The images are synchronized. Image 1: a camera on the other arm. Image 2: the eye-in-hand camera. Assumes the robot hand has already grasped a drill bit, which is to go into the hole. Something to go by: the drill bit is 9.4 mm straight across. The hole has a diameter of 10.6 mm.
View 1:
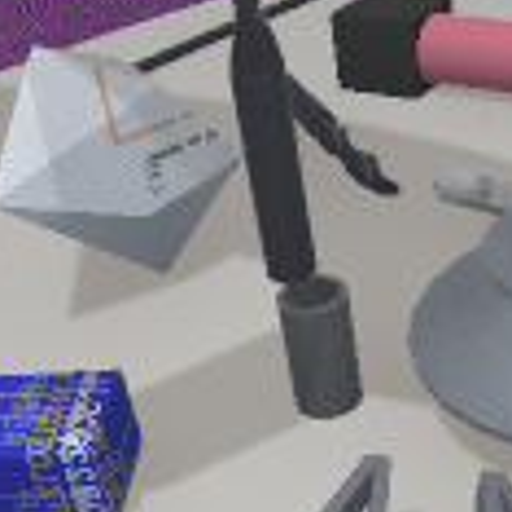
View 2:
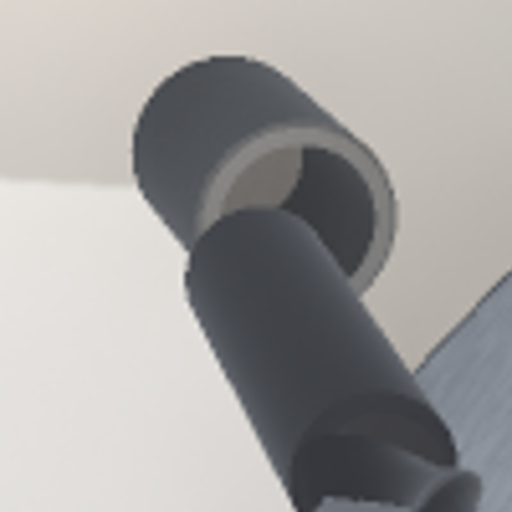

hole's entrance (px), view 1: (311, 292)
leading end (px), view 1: (292, 273)
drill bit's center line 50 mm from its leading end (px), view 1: (248, 15)
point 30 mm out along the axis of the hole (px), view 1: (289, 147)
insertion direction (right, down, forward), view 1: [0.08, 0.85, 0.53]
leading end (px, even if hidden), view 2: (254, 273)
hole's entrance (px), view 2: (297, 223)
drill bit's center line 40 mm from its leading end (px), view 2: (375, 476)
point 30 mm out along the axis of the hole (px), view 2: (407, 335)
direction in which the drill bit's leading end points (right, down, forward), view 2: [-0.23, -0.19, 0.95]
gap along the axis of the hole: 6.8 mm
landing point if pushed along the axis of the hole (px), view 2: (234, 249)
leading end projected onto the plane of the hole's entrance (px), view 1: (298, 305)
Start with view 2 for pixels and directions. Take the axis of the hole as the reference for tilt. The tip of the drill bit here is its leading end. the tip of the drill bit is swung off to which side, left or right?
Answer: right
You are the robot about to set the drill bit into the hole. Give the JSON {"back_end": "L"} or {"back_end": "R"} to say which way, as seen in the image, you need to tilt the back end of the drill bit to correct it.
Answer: {"back_end": "R"}
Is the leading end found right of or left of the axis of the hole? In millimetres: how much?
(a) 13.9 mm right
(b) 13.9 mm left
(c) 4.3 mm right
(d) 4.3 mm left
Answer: d
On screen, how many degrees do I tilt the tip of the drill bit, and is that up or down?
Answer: 2°, down
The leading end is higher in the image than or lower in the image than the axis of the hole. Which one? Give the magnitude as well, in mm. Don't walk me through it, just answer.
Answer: lower, 1.5 mm
